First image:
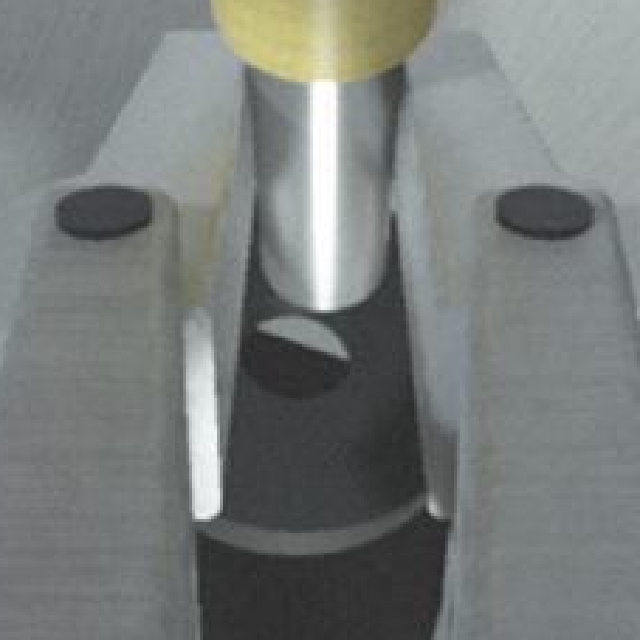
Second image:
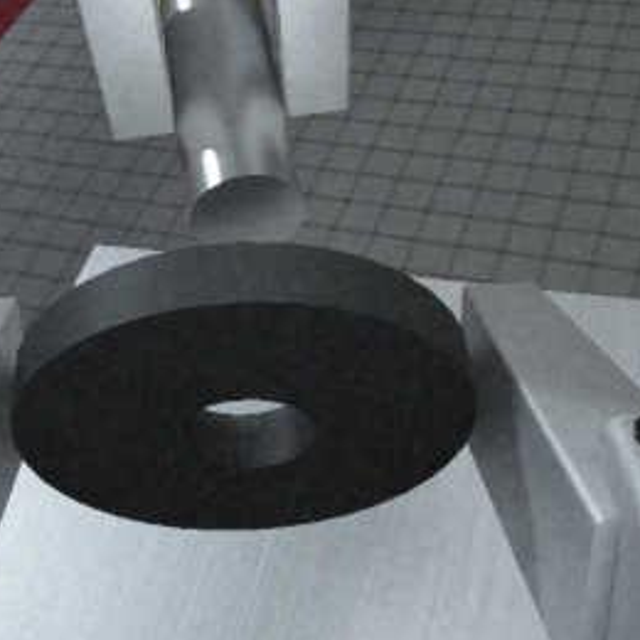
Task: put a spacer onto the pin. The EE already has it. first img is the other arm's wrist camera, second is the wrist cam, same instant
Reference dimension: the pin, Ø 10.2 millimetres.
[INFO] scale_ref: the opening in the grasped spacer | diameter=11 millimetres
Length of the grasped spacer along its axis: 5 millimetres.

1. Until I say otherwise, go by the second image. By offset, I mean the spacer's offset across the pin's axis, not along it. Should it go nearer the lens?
Yes

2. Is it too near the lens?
No

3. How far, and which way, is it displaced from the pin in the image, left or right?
2.6 mm left

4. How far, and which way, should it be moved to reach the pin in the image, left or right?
2.6 mm right

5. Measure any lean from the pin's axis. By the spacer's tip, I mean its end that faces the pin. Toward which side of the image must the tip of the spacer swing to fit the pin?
Left

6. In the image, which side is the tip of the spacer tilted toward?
Right

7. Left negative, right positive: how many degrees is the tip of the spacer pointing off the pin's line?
5°

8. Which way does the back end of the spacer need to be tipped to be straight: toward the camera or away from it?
The back end needs to be tipped toward the camera.

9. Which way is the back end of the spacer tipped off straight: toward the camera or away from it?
The back end is tipped away from the camera.

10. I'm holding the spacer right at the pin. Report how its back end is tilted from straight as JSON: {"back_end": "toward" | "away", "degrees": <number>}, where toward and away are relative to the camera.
{"back_end": "away", "degrees": 2}
